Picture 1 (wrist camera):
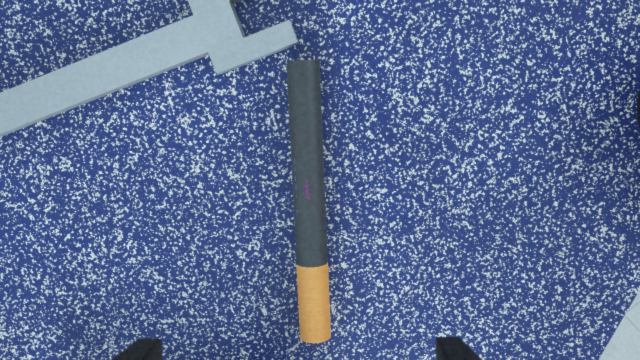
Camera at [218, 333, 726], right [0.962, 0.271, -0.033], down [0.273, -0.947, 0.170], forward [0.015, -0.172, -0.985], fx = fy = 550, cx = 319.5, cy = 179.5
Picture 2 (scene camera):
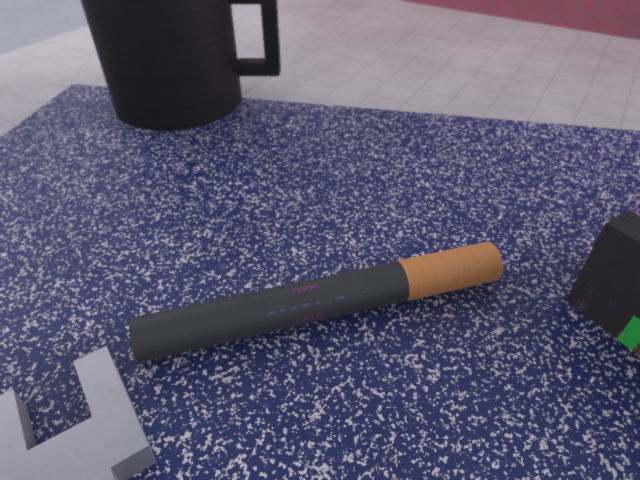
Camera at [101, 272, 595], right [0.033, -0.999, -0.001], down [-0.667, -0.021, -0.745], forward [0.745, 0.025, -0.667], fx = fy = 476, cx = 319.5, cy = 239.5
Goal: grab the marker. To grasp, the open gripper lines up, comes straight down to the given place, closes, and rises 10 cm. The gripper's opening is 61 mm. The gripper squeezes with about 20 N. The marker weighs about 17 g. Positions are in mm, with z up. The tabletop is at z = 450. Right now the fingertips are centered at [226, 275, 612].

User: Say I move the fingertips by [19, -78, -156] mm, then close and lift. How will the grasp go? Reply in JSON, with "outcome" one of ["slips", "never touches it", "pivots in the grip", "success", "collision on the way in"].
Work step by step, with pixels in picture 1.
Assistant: Open fingertips: [257, 350] and [372, 349]
Their height above the table: 6 mm
Way in: clear.
Between the pads: nothing. They close 6 mm to the side of it.
Answer: {"outcome": "never touches it"}

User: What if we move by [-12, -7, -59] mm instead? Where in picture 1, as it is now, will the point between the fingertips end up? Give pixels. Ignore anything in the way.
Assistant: [270, 271]
